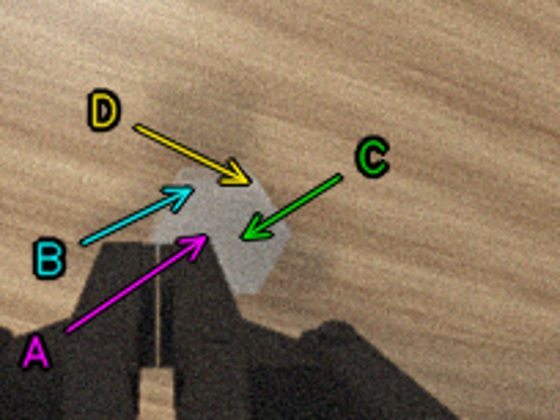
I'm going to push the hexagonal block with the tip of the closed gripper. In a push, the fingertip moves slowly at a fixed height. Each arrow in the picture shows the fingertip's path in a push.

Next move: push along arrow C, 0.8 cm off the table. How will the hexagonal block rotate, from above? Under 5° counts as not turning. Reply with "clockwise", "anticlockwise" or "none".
clockwise
